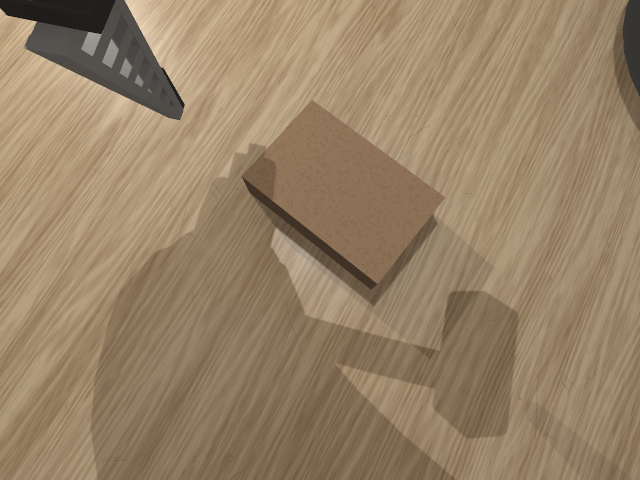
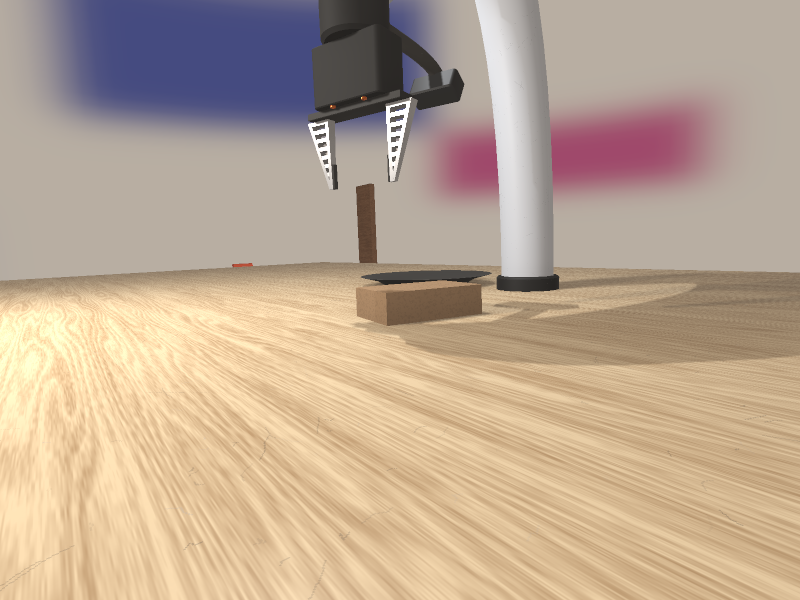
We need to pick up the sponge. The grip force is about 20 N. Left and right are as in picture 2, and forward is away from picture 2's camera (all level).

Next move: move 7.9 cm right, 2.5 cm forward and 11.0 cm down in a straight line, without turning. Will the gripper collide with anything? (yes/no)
yes
